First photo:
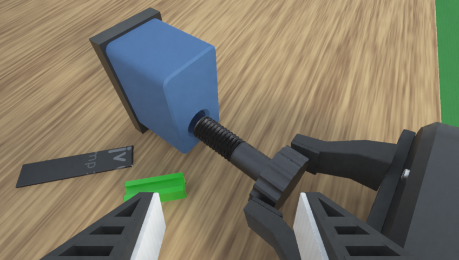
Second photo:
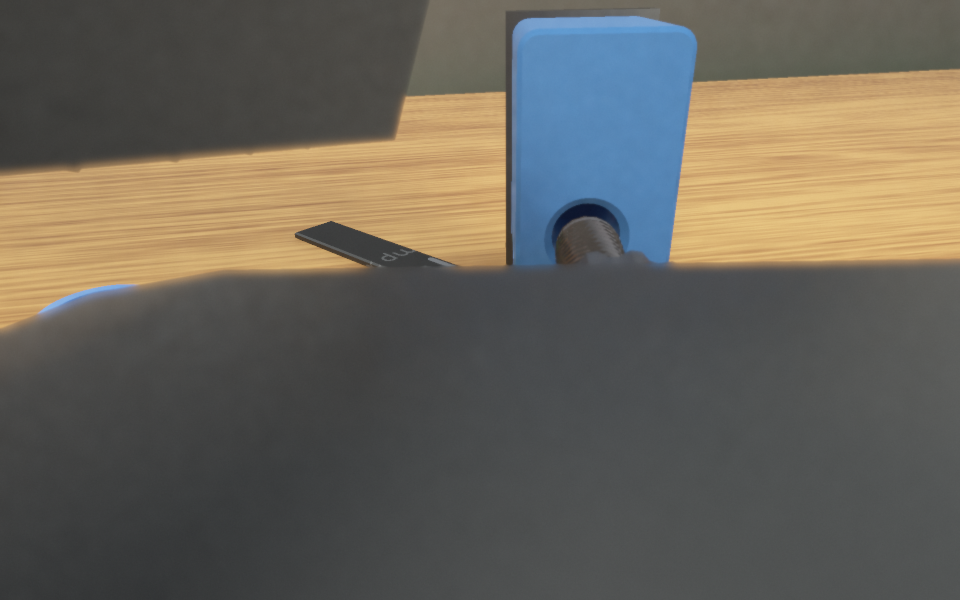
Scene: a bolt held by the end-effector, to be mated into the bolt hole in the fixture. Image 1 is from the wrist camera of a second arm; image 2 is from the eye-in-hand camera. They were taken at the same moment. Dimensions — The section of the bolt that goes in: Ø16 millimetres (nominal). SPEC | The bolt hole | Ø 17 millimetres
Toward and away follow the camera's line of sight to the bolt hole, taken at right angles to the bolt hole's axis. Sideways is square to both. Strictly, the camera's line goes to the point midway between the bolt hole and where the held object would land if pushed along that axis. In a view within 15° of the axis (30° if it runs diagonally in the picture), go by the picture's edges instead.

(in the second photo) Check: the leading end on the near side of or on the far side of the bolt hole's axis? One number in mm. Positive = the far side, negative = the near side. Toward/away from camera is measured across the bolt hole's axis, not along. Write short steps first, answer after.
The second photo: leading end at (587, 246), bolt hole at (586, 238)
The first photo: leading end at (201, 126), bolt hole at (199, 123)
Let g be the gap along the axis, d the offset away from the second photo's camera, and s the offset to the right in the second photo
s ≈ -0.5 mm
In the second photo it looks 1.8 mm out along the axis: 0.39 g + 0.92 d = 1.8
In the first photo it looks 2.1 mm out along the axis: 0.88 g + 0.47 d + 0.06 s = 2.1
Solving: g = 1.8 mm, d = 1.2 mm
Answer: 1.2
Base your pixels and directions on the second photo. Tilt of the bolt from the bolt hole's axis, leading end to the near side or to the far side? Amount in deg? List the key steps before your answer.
If it were straight, the bolt would be seen about 24° from end-on
It's seen about 21° from end-on
Its back end leans 24 - 21 = 3° to the near side, so its leading end points to the far side
Answer: far side, 3 degrees
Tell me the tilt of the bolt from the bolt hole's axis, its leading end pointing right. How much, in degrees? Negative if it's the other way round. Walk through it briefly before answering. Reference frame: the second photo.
Leading end at (587, 246)
10 mm back along its center line: (590, 261)
If it were straight, that would be at (592, 262)
The difference has a component of 1.9 px left
At about 4.42 px/mm, that's 1.9 / 4.42 = 0.4 mm
Its back end leans asin(0.4 / 10) = 2° that way, so its leading end points right
Answer: 2
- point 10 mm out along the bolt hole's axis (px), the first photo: (210, 131)
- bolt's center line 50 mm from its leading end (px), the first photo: (264, 170)
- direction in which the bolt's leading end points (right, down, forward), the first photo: [-0.75, -0.51, 0.42]
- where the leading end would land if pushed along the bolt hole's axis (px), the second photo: (586, 243)
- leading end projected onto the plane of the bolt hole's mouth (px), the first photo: (199, 124)
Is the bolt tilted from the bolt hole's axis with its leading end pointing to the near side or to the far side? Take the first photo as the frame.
far side
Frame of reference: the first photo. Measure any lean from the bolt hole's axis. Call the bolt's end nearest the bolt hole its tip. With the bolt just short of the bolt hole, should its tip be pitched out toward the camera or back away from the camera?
Out toward the camera
